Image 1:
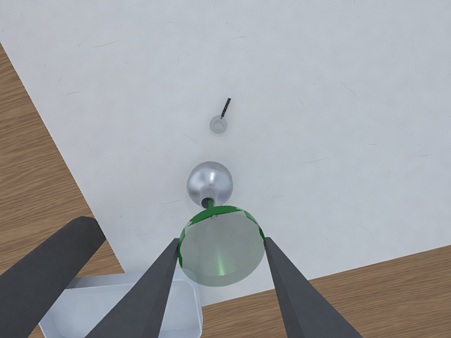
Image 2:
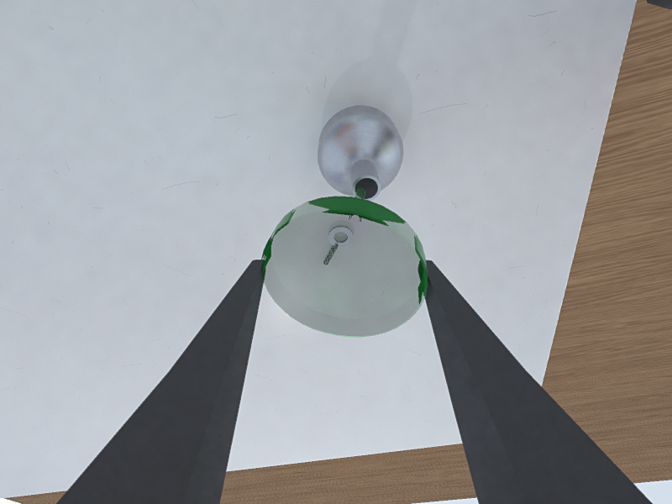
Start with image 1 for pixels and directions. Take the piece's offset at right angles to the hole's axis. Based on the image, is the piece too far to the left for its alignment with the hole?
No

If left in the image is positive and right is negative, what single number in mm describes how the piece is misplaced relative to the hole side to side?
-2.8 mm

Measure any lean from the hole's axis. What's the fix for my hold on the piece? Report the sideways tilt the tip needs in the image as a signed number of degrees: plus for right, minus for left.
9.8°

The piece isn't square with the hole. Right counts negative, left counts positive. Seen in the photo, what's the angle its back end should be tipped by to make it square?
9.8°

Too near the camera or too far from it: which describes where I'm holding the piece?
Too near the camera.

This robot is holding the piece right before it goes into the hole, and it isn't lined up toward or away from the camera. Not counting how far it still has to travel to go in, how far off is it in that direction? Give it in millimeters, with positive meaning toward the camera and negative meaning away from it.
+2.1 mm
